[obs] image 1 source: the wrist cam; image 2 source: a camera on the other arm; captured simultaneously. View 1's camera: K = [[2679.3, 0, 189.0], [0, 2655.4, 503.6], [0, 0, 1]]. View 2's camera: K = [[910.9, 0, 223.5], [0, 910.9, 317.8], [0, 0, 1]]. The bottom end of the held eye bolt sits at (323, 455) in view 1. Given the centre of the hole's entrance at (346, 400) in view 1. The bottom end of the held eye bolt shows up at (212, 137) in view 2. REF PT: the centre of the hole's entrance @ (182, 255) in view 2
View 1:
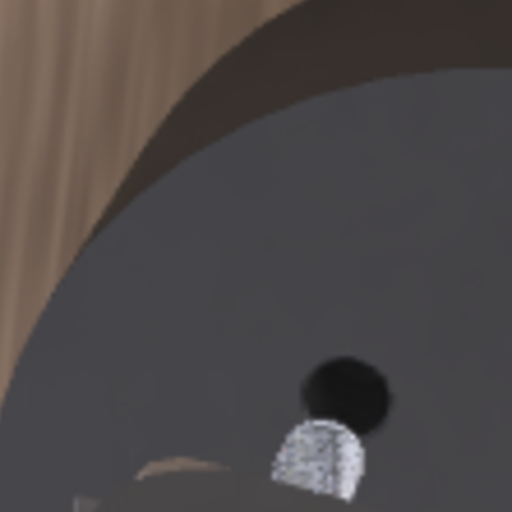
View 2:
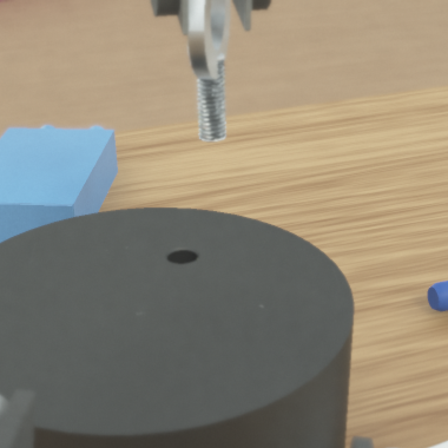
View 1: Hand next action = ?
Move the held eye bolt 6 mm farther from the camera. Then guide it straight in.
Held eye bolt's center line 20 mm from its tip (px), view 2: (209, 22)
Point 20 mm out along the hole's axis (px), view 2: (177, 156)
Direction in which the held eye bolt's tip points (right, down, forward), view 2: [0.02, 0.84, 0.54]
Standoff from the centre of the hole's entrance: 23 mm
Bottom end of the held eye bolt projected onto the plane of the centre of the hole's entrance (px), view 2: (215, 250)
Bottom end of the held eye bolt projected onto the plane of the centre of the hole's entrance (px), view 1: (368, 315)
